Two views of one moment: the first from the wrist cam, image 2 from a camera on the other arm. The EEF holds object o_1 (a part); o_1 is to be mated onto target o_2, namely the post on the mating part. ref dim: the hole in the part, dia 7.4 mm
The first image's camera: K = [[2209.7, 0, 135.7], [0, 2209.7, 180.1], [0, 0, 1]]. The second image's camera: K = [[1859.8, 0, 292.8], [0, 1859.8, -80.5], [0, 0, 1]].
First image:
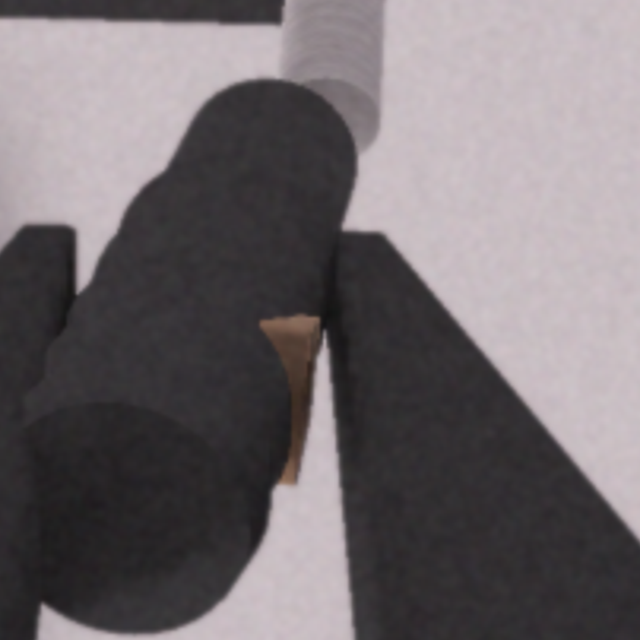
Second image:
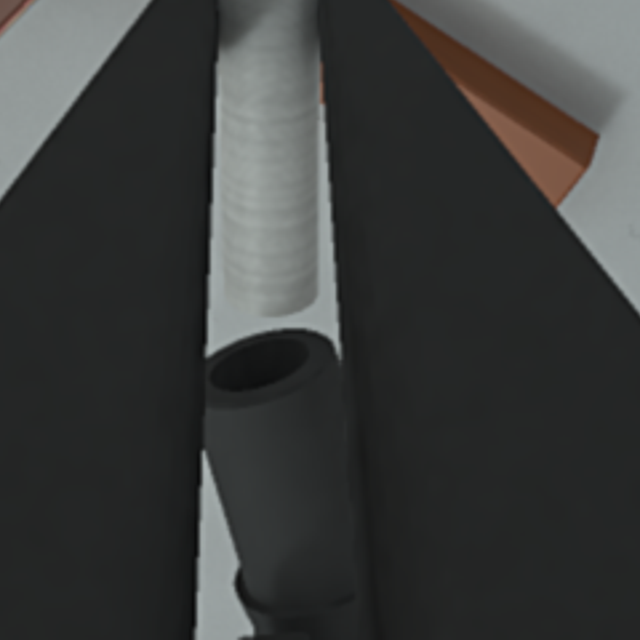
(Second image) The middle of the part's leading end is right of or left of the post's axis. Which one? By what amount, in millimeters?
Left, 0.9 mm
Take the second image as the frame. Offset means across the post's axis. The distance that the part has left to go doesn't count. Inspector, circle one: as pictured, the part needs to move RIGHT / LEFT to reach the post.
Right
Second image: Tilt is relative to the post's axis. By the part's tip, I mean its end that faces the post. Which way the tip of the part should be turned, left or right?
It should be turned to the right.
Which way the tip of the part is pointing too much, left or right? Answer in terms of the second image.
It points too much to the left.
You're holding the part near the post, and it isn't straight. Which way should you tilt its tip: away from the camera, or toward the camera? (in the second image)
toward
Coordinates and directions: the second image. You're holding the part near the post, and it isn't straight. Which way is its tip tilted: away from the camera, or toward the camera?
away
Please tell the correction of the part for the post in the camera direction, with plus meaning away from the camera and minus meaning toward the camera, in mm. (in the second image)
+3.2 mm
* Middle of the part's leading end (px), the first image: [270, 160]
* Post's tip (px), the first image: [326, 121]
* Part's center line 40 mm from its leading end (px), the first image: [137, 475]
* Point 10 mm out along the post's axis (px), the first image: [319, 222]
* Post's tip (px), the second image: [271, 290]
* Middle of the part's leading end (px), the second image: [259, 364]
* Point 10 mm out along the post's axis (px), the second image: [272, 406]
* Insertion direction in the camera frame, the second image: [0.00, -0.93, -0.37]
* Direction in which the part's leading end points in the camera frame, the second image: [-0.26, -0.94, -0.21]
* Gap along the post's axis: 4.0 mm
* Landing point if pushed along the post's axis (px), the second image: [258, 315]
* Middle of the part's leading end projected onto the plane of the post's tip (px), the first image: [274, 120]
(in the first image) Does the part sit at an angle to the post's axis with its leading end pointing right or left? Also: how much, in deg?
Right, 6 degrees
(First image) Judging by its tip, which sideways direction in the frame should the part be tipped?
Left
